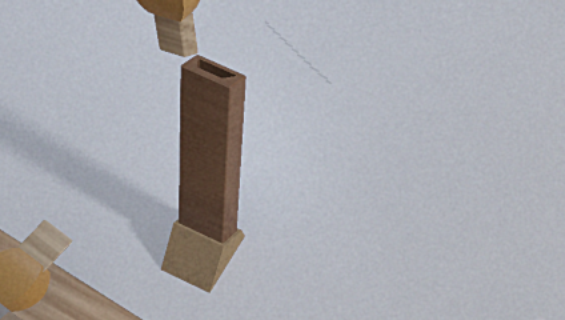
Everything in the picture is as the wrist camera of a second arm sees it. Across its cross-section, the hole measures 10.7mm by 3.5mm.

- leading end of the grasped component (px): [175, 50]
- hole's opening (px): [213, 69]
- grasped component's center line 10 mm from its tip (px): [170, 12]
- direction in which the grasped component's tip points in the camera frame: [-0.09, 0.70, 0.71]
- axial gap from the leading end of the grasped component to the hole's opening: 5 mm
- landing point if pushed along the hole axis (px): [175, 67]
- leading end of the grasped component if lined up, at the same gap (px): [214, 52]
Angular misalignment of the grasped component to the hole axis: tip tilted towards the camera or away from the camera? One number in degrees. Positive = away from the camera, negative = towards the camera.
0
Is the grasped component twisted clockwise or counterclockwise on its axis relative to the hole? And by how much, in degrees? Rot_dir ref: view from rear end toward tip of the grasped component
2° counterclockwise
